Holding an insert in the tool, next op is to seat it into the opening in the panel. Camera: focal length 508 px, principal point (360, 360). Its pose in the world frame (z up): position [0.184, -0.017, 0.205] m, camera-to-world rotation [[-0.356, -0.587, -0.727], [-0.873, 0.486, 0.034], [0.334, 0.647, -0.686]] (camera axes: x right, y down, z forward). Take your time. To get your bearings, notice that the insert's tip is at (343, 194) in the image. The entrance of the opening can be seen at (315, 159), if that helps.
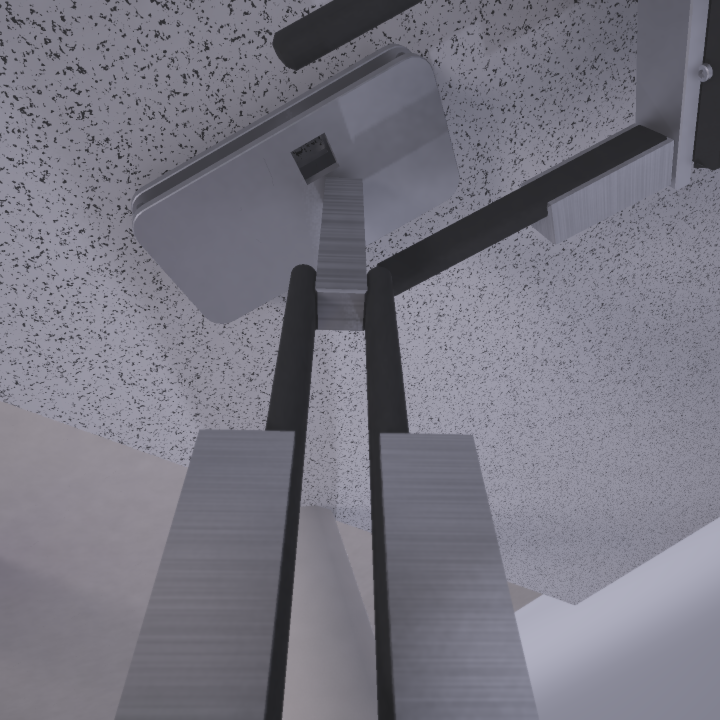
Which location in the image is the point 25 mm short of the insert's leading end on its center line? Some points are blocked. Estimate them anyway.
(342, 225)

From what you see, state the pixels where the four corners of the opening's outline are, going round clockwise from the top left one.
(290, 152), (324, 132), (339, 166), (307, 185)

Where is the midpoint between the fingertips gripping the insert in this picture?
(341, 288)

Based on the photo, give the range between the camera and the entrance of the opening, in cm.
19.8 cm

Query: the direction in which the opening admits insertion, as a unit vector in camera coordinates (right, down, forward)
[-0.33, -0.65, 0.69]

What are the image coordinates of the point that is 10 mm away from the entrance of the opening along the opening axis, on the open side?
(323, 170)

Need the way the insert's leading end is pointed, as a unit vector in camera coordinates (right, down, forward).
[-0.01, -0.66, 0.75]

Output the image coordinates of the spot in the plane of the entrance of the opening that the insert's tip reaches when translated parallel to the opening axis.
(340, 190)

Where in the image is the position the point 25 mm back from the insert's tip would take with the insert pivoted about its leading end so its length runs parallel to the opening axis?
(366, 225)

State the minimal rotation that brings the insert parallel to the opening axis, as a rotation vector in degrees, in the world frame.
[17, -9, 0]

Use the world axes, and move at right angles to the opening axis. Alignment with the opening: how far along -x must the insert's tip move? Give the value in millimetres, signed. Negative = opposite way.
-15.7

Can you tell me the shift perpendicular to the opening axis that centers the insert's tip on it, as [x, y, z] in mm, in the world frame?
[15.7, 3.4, 0.0]

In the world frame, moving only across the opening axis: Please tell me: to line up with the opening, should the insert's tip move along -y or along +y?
+y

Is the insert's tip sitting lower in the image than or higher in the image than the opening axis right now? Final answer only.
lower

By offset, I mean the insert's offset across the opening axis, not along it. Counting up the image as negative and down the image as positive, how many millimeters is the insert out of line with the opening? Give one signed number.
+13.2 mm

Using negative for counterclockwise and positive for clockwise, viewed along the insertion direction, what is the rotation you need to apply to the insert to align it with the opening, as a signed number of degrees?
-25.2°
